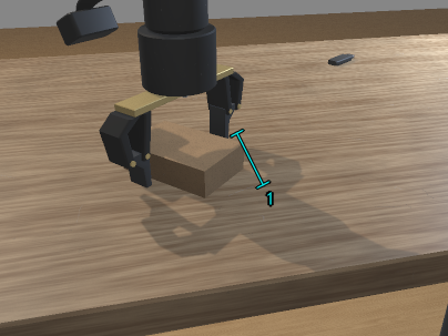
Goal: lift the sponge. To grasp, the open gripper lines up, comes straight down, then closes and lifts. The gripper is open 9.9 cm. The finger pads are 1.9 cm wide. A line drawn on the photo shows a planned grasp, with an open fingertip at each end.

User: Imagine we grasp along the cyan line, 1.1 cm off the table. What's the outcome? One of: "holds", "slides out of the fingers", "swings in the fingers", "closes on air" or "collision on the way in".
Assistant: slides out of the fingers
